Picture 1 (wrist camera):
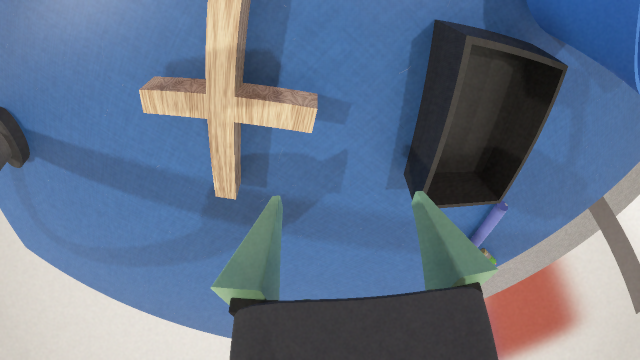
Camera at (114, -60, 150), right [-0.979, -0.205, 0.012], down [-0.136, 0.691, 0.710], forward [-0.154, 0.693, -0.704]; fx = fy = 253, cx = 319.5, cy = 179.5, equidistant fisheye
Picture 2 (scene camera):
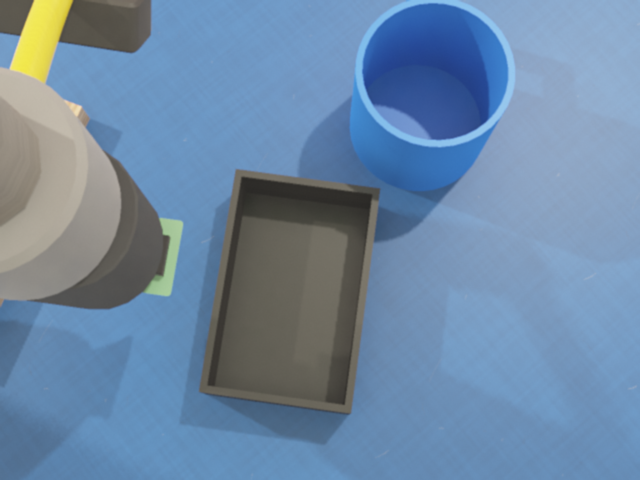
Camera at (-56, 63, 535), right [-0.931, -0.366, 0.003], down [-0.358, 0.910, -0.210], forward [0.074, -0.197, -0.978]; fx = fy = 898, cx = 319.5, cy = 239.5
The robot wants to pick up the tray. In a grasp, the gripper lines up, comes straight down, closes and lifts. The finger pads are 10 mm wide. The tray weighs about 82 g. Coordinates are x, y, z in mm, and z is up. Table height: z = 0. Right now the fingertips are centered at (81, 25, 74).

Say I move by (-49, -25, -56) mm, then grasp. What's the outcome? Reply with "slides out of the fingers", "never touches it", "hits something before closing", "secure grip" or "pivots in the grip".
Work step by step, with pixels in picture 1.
Open fingertips: (377, 113) and (466, 117)
Their height above the table: 18 mm
Way in: clear.
The fingers overlap it by 21 mm from their tips.
Width at the pads: 3 mm
Once gripped, the pads press on it head-on.
Weight: about 82 g
Center of mass: (477, 122), 40 mm horizontally from the middle of where it's gripped
The pads can hold that.
Answer: secure grip

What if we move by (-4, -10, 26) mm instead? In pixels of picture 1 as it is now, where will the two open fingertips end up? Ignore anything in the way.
(288, 240) and (447, 232)

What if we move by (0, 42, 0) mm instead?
(275, 245) and (380, 242)
